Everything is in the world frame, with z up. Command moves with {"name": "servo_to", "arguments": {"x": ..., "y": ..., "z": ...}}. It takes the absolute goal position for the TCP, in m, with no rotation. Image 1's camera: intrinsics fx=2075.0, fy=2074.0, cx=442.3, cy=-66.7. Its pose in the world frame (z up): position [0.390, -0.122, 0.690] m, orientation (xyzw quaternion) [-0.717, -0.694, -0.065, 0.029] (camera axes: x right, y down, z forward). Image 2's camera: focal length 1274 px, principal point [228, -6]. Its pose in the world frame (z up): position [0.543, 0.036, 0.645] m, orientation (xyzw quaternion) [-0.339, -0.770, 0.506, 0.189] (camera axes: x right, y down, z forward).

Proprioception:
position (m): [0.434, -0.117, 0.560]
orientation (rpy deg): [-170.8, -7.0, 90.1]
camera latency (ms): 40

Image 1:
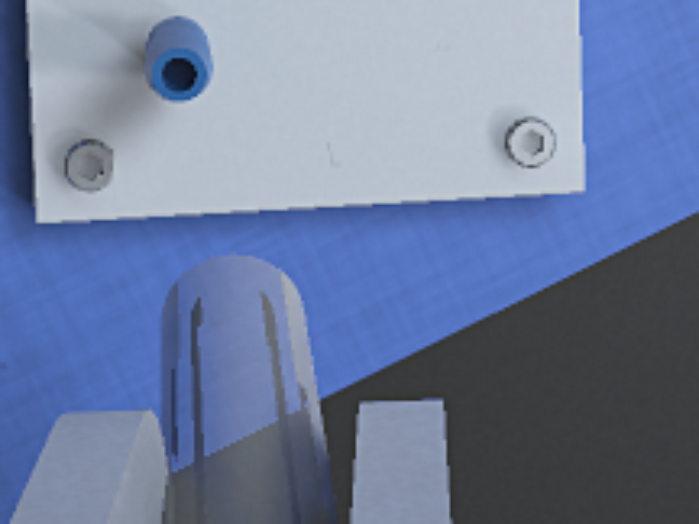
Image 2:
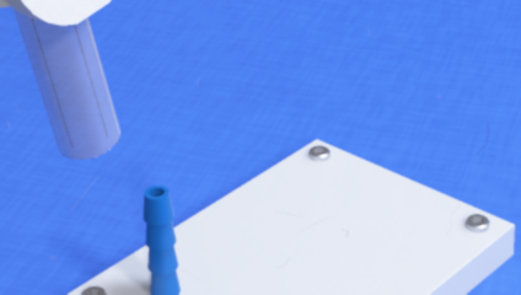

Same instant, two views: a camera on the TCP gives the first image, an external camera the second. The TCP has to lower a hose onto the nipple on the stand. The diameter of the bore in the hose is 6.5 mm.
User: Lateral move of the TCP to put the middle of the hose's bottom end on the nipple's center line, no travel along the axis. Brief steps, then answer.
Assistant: Now at [0.434, -0.117, 0.560]
Move by [-0.017, -0.003, 0.000]
x: 0.434 - 0.017 = 0.417
y: -0.117 - 0.003 = -0.120
z: 0.560 + 0.000 = 0.560
Answer: {"name": "servo_to", "arguments": {"x": 0.417, "y": -0.120, "z": 0.560}}
